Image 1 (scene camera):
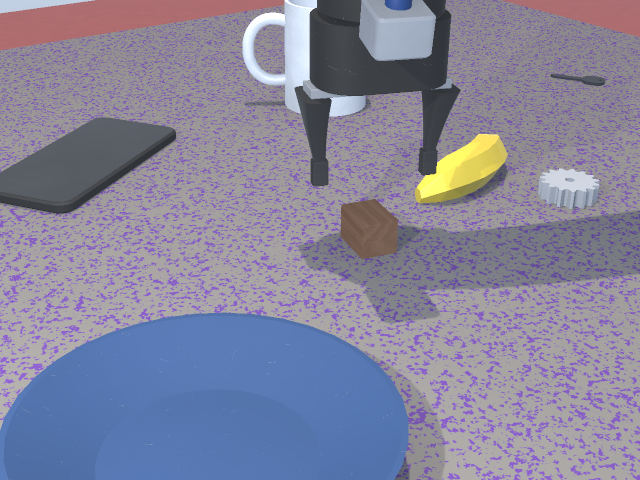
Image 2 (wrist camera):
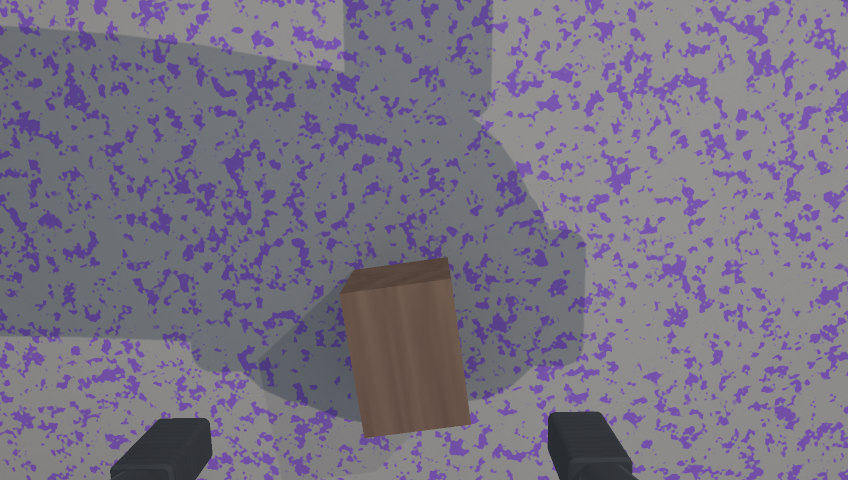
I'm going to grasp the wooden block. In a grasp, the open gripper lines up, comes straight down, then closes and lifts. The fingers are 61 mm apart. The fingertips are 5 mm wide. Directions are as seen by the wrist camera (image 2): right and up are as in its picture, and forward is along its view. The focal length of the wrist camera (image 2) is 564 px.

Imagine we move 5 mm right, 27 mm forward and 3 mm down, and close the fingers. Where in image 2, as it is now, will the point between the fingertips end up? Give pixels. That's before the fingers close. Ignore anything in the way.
[408, 405]

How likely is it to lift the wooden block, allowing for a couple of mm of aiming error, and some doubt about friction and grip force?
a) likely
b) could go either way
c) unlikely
a

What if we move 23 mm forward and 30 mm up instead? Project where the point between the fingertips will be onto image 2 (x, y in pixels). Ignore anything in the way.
[387, 265]

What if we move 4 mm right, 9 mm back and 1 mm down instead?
[398, 460]

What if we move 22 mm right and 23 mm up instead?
[502, 308]
